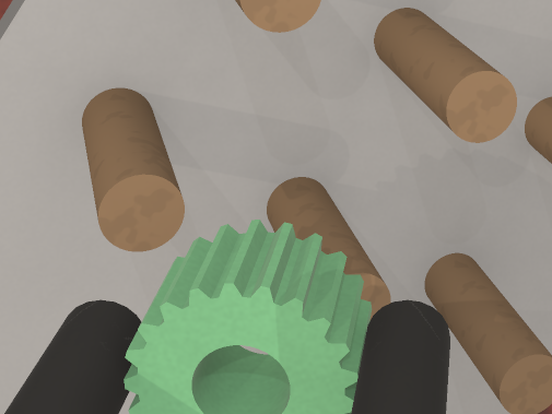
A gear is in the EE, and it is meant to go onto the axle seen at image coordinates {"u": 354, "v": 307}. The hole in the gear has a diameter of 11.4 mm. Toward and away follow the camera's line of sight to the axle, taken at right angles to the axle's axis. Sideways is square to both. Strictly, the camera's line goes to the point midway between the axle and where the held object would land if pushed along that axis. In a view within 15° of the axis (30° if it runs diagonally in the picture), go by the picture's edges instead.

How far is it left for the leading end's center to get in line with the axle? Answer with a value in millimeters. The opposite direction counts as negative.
-11.0
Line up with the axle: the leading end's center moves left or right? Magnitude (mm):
11.0 mm right
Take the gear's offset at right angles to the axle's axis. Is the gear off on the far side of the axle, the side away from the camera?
No
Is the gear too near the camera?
Yes
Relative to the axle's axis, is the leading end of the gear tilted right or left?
right
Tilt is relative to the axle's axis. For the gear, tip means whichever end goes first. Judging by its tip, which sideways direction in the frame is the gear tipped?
Right
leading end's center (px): (266, 315)
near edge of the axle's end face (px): (340, 277)
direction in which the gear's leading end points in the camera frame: [0.00, -0.30, 0.96]
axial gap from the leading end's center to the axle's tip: 11.9 mm
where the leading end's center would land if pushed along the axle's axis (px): (248, 274)
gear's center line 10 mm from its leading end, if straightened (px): (282, 355)
